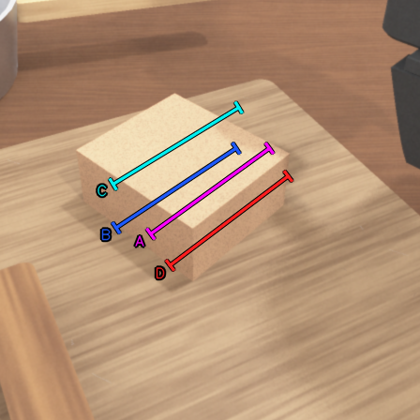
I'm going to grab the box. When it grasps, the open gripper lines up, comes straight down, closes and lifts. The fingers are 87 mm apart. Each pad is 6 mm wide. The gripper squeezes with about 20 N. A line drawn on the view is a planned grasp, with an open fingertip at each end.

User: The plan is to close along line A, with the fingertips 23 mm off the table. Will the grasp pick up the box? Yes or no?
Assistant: Yes
